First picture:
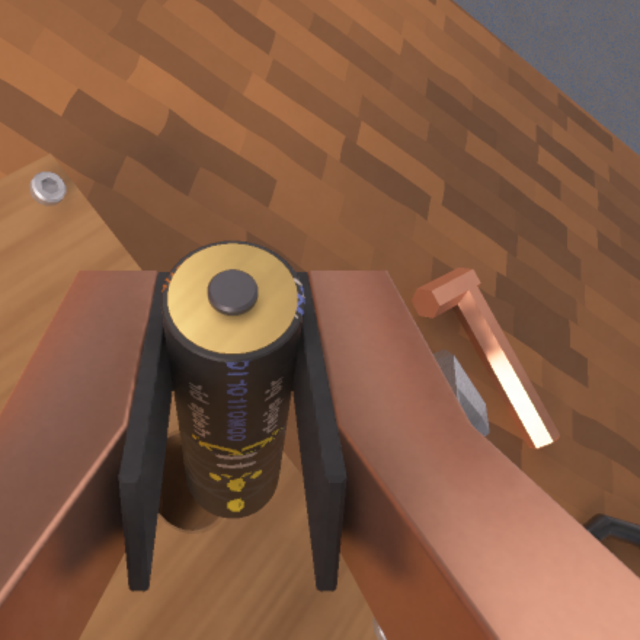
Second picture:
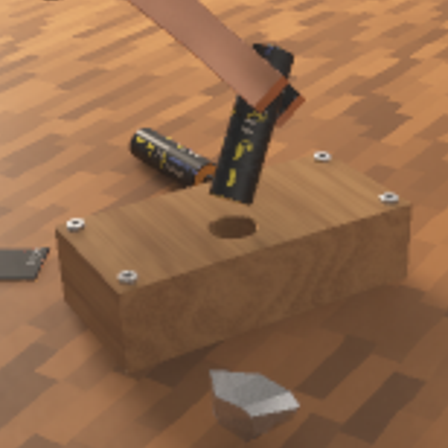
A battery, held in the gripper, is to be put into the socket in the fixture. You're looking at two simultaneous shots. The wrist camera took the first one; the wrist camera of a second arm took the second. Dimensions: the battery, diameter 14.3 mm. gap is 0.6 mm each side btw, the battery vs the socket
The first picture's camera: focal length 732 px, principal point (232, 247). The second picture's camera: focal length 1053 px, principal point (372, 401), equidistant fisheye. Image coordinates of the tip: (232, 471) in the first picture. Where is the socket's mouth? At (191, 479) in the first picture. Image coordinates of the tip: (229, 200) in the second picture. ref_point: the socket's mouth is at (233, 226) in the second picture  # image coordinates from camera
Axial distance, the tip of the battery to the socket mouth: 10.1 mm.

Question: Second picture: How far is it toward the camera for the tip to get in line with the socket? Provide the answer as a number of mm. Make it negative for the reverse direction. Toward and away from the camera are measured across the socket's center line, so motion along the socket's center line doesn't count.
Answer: -1
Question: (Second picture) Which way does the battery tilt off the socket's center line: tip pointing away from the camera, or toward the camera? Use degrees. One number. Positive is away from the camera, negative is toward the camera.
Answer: -28
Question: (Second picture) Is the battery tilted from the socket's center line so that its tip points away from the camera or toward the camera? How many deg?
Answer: Toward, 28 degrees
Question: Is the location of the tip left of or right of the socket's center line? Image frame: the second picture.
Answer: Left
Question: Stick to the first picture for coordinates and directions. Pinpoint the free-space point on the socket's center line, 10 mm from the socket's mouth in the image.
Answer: (223, 469)
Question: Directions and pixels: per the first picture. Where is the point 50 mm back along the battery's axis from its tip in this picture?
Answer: (232, 295)
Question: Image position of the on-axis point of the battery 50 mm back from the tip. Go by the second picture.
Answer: (273, 50)
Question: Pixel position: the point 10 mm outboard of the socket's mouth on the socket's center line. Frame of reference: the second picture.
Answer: (232, 198)
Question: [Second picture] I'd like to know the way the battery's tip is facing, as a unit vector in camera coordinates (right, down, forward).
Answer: [-0.27, 0.96, 0.11]
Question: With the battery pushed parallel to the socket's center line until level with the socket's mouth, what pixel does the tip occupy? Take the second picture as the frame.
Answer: (230, 228)
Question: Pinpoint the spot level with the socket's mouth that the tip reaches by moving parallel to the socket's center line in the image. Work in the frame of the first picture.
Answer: (200, 482)
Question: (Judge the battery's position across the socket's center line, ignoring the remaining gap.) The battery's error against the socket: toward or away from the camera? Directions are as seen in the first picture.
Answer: Away
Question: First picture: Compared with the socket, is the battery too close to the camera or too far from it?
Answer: Too far
